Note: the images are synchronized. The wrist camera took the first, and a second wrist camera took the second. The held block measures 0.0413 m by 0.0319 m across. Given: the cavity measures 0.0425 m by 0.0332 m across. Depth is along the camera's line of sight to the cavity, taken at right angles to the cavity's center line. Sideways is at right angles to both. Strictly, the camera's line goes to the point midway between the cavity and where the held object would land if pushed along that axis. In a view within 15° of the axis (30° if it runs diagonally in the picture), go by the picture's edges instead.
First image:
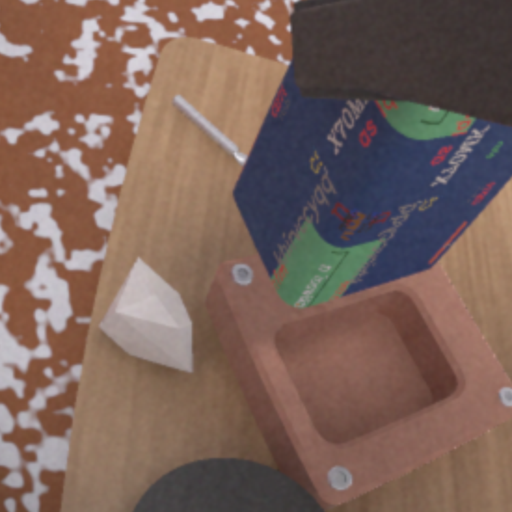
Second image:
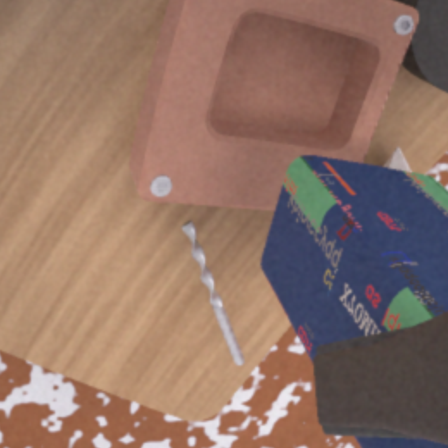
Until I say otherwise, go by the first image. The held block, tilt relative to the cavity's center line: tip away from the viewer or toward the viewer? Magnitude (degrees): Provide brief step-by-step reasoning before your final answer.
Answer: If it were straight, the held block would be seen about 37° from end-on
It's seen about 40° from end-on
Its back end leans 40 - 37 = 3° away from the viewer, so its tip points toward the viewer
Final answer: 3 deg toward

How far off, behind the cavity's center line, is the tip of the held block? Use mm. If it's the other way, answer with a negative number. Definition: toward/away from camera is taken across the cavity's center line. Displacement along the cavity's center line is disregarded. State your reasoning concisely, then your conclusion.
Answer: The first image: tip at (337, 227), cavity at (371, 360)
The second image: tip at (351, 224), cavity at (299, 87)
Let g be the gap along the axis, d the offset away from the first image's camera, and s the offset to the right in the first image
s ≈ -25.9 mm
In the first image it looks 15.3 mm out along the axis: 0.5 g + 0.86 d + 0.13 s = 15.3
In the second image it looks 30.2 mm out along the axis: 0.45 g - 0.57 d - 0.69 s = 30.2
Solving: g = 31.6 mm, d = 3.3 mm
Final answer: 3.3

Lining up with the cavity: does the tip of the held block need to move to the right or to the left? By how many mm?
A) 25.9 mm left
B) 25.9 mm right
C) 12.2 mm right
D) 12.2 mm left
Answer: B
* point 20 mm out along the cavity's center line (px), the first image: (402, 331)
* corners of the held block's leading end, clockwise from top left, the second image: (292, 151), (443, 178), (399, 283), (256, 275)
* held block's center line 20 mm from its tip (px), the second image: (385, 266)
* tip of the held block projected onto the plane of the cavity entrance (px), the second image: (303, 174)
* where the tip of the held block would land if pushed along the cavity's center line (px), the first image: (297, 288)
